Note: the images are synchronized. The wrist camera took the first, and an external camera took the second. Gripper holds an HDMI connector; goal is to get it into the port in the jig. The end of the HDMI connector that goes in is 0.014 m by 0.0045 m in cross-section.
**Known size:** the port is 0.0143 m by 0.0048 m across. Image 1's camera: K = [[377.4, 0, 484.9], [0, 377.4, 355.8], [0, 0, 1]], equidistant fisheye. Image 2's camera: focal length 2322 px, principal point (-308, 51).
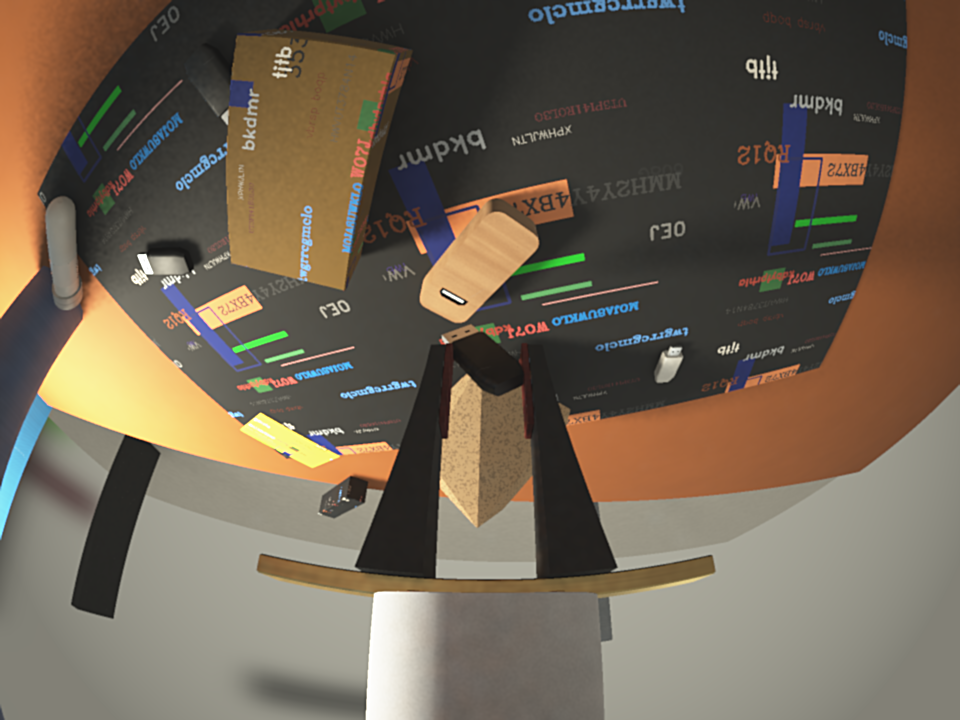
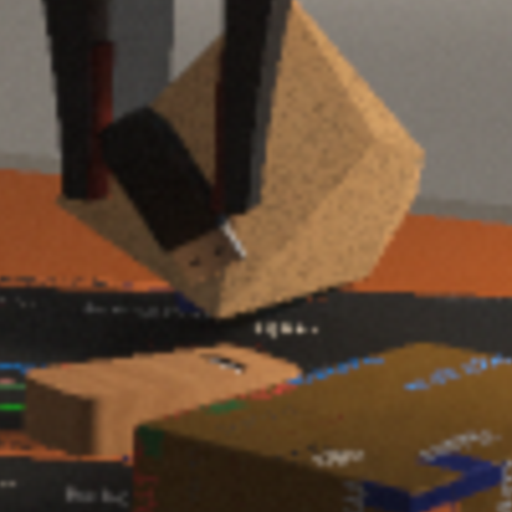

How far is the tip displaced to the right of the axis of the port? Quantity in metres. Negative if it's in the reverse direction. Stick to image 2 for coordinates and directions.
-0.002
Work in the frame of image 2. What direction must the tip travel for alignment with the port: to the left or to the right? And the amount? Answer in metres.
right, 0.002 m
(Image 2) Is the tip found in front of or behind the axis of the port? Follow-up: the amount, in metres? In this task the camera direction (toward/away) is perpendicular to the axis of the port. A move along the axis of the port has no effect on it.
behind, 0.003 m
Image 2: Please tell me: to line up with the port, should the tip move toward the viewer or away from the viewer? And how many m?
toward, 0.003 m
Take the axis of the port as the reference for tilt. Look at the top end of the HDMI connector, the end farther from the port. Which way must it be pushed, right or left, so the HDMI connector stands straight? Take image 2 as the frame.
Right
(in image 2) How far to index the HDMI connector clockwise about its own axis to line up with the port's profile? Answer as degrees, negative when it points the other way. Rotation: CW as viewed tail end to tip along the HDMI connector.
36.8
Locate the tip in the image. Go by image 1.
(456, 333)
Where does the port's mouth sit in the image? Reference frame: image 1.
(452, 297)
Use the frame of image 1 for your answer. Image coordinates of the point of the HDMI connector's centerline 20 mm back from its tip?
(480, 356)
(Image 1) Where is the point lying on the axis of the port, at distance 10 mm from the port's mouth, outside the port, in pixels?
(451, 312)
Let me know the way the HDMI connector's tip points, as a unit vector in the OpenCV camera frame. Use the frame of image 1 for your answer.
[-0.51, -0.49, 0.71]
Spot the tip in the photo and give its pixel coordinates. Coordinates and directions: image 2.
(219, 268)
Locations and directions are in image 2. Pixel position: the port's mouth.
(226, 362)
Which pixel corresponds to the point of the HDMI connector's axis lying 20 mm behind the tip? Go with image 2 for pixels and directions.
(171, 194)
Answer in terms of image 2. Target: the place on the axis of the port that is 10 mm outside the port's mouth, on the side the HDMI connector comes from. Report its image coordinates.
(227, 318)
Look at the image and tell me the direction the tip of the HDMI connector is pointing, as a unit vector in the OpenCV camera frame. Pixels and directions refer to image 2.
[0.55, 0.83, 0.03]
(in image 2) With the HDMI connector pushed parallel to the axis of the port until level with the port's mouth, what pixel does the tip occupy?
(217, 358)
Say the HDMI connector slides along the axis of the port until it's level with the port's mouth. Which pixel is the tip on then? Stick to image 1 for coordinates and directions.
(459, 302)
